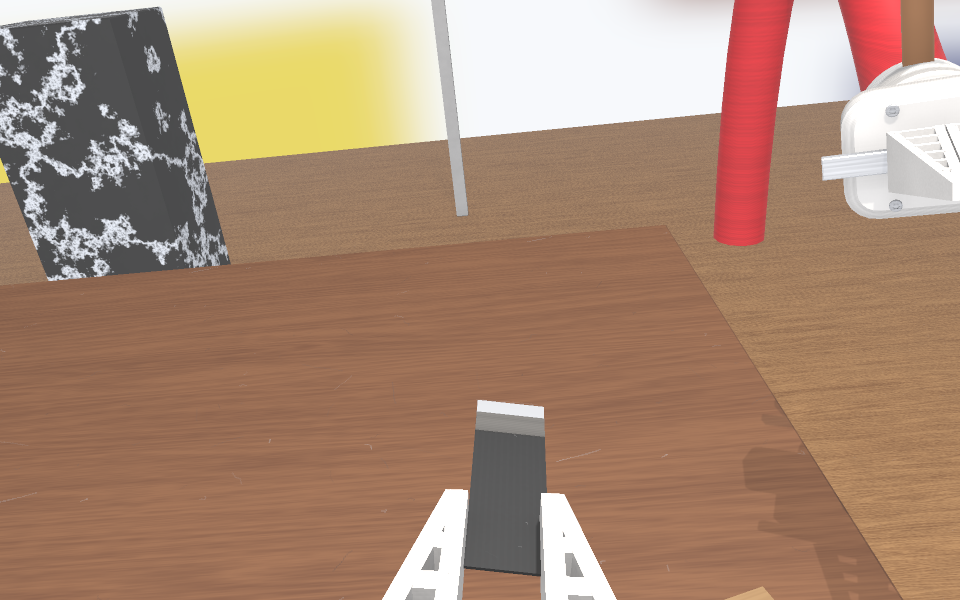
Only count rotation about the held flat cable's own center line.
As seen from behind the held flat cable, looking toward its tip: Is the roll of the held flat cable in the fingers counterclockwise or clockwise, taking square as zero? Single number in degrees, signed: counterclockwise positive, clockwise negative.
-5.2

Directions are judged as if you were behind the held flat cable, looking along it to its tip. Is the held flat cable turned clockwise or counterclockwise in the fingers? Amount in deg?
5.2° clockwise

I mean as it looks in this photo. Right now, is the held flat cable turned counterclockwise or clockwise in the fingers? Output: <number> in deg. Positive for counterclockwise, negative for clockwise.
-5.2
